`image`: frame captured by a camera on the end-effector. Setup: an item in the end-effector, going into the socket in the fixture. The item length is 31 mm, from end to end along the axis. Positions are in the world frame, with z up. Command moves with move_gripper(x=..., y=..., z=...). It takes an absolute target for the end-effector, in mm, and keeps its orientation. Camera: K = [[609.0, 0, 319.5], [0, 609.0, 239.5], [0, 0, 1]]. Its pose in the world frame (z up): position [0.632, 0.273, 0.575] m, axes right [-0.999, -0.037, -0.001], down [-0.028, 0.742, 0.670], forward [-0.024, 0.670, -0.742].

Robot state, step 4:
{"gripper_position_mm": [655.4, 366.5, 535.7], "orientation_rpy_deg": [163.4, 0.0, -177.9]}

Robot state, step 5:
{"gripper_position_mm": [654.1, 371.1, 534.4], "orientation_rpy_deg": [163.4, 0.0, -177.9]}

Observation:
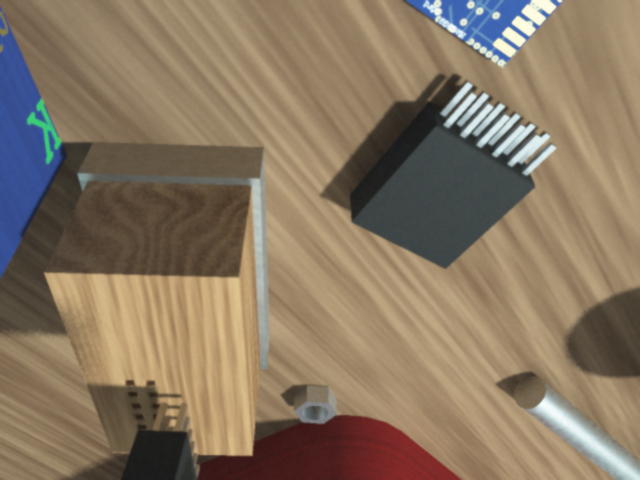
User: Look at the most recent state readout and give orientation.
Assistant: [163.4, 0.0, -177.9]
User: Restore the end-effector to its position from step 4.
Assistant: move_gripper(x=655.4, y=366.5, z=535.7)
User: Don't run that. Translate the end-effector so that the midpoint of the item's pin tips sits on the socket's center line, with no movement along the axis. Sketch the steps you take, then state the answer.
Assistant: Now at [654.1, 371.1, 534.4]
Move by [6.1, -3.3, 0.0]
x: 654.1 + 6.1 = 660.2
y: 371.1 - 3.3 = 367.8
z: 534.4 + 0.0 = 534.4
Answer: move_gripper(x=660.2, y=367.8, z=534.4)
